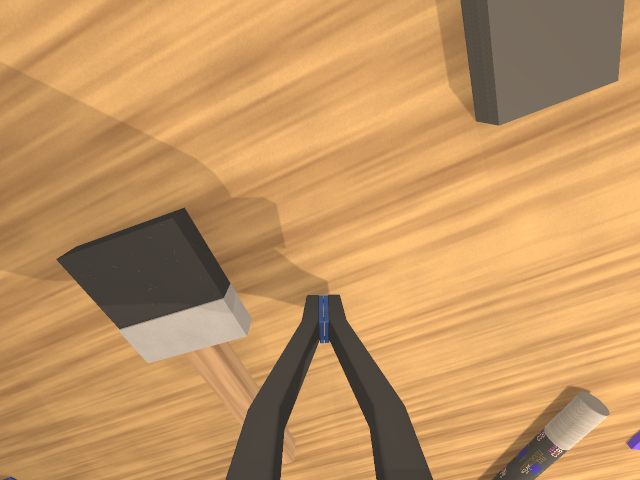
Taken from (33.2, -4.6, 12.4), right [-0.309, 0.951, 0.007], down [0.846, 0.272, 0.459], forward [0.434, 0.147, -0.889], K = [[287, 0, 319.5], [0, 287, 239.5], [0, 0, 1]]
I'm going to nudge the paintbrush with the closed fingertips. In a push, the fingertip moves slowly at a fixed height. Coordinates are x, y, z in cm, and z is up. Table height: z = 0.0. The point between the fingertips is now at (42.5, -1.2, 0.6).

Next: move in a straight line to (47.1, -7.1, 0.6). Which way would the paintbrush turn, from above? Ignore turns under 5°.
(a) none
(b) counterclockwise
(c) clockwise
a

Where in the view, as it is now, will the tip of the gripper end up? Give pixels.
(199, 341)

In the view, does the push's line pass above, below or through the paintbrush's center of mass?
Through it
